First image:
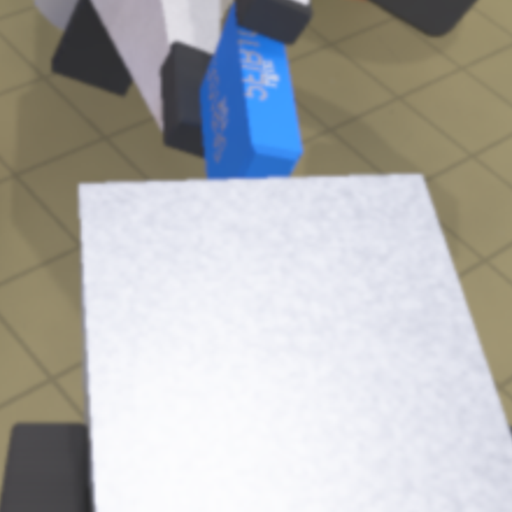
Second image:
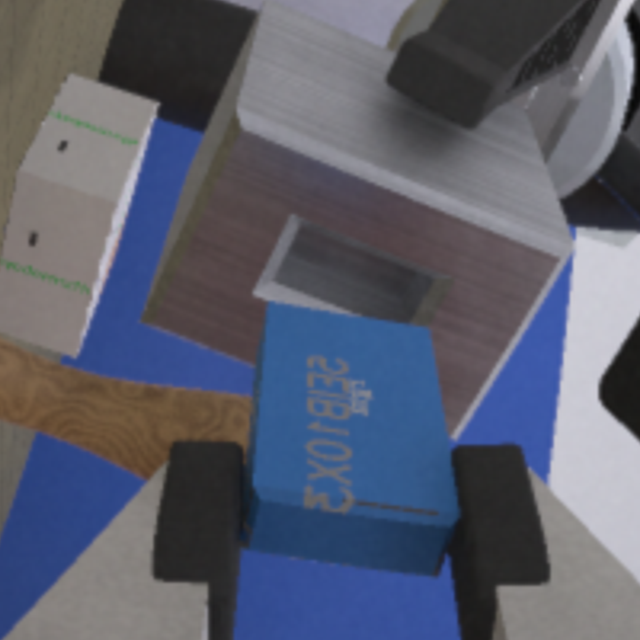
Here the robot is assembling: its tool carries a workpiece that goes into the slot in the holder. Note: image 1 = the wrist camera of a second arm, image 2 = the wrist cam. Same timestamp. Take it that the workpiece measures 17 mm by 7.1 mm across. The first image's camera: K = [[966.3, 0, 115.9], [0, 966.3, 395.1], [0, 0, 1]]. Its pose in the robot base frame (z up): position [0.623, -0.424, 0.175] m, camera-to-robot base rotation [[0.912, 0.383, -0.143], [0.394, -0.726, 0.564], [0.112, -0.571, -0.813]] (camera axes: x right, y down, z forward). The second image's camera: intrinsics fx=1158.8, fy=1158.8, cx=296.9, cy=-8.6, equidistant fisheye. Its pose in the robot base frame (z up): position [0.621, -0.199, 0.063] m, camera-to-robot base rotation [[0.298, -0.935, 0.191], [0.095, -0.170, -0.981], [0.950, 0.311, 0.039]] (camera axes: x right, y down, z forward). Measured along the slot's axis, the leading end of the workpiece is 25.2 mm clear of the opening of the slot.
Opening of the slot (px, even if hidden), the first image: x=231, y=320
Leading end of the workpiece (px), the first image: x=255, y=197
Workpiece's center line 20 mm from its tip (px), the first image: x=243, y=102
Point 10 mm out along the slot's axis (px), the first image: x=221, y=258
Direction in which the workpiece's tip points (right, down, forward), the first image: [0.01, 0.83, -0.56]
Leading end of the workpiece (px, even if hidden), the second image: x=342, y=339
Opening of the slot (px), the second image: x=353, y=287
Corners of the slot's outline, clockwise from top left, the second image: x=299, y=231, x=435, y=285, x=404, y=340, x=271, y=288
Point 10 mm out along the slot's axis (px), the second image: x=353, y=329
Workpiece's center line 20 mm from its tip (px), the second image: x=345, y=450
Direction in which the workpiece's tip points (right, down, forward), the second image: [0.02, -0.23, 0.97]
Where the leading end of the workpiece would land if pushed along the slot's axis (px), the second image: x=344, y=230
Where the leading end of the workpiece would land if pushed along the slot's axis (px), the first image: x=283, y=340
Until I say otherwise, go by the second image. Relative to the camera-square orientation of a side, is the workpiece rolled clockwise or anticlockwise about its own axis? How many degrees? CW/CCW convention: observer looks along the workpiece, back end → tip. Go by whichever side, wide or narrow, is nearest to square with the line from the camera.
14° clockwise
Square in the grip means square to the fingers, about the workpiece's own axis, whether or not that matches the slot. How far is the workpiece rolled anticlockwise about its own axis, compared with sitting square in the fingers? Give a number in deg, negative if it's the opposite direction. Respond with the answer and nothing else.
-10
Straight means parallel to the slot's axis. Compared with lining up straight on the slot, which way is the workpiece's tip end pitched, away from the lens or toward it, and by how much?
Away from the lens, 2°
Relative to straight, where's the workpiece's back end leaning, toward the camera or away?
It's leaning toward the camera.
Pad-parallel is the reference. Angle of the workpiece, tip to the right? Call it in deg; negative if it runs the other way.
0
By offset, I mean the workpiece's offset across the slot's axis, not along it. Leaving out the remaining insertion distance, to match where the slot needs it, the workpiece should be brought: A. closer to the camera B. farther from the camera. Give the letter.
B
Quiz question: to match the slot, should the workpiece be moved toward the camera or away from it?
Away from it
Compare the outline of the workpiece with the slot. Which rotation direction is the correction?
Clockwise
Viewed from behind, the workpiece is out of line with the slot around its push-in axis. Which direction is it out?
Counterclockwise
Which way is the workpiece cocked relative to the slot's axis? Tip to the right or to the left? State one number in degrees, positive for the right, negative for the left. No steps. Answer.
-2
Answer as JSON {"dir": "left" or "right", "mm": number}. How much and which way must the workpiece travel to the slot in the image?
{"dir": "right", "mm": 1}
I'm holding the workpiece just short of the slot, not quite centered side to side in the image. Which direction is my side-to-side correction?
Rightward.
